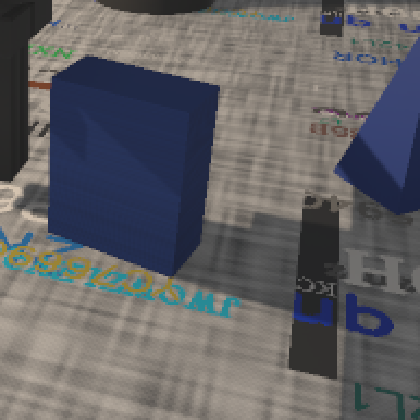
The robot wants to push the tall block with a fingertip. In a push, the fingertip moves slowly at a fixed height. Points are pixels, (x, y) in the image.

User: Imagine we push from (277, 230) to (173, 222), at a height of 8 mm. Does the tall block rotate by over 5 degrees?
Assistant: No.
